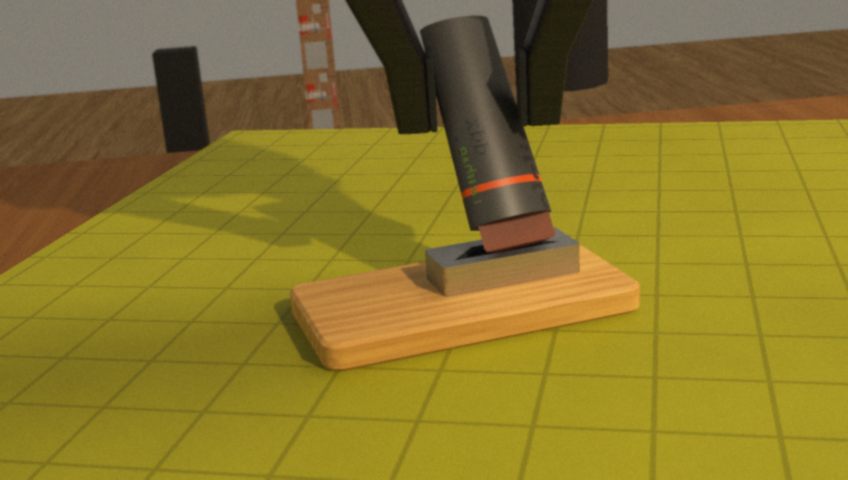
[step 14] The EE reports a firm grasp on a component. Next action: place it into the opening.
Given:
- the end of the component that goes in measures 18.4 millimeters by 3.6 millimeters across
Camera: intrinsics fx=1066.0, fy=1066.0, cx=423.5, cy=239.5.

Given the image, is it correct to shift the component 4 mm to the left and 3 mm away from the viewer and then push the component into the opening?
No. Swing the component's top 13° to the right and 28° toward the viewer, pivoting on its leading end. Turn it 2° clockwise, as seen from its top. Then make that move, and slide it straight in.
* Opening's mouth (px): (501, 246)
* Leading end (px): (518, 245)
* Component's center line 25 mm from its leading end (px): (489, 146)
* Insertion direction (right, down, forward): [0.07, 0.94, 0.32]
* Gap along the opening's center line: 1 mm
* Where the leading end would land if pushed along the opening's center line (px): (518, 250)
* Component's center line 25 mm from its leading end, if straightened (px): (514, 142)
